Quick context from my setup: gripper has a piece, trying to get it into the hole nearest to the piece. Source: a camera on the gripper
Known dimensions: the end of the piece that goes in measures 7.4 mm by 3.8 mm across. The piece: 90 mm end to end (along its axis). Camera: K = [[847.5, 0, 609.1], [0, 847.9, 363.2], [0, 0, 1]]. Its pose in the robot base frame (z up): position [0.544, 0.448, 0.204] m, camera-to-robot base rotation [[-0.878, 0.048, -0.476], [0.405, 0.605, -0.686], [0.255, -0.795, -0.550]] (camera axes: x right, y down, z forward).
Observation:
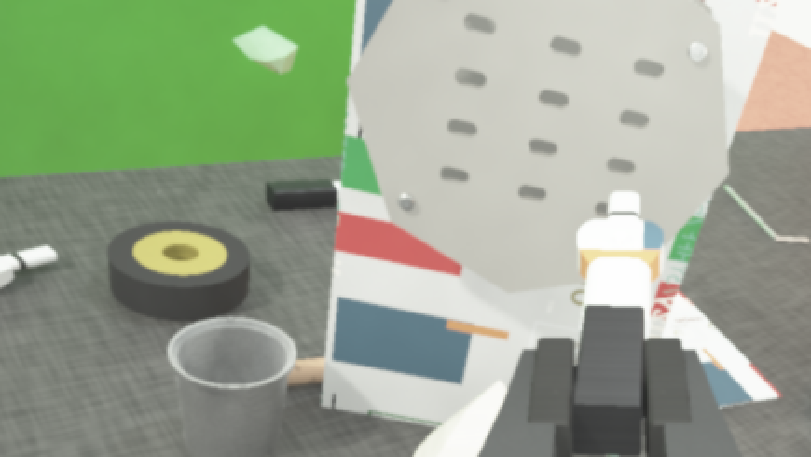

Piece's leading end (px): (624, 199)
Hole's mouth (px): (620, 166)
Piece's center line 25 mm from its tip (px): (621, 245)
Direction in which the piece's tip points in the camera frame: [0.05, -0.57, 0.82]
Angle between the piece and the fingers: 3°
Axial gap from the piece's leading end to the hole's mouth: 27.8 mm
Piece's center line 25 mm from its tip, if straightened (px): (630, 246)
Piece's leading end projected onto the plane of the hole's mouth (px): (620, 156)

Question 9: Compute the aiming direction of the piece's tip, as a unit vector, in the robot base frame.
[-0.46, -0.89, 0.01]

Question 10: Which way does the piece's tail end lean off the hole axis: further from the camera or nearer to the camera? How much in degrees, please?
1° nearer

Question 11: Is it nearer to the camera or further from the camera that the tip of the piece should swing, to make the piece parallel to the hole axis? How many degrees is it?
1° nearer

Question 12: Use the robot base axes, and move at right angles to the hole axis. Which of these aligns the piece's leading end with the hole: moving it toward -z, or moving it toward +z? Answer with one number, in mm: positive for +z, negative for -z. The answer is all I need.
-2.7

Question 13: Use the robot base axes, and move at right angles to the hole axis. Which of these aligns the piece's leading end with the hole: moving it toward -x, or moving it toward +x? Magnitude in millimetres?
0.9 mm -x

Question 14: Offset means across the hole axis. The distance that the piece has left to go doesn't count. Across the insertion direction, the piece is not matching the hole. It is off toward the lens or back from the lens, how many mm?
Toward the lens, 2.8 mm.

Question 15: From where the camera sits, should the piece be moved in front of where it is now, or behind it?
behind

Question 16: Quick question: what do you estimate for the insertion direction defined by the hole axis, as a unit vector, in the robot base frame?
[-0.39, -0.92, 0.00]

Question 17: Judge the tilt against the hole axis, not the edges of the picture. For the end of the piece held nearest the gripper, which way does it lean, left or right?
left
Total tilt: 5°
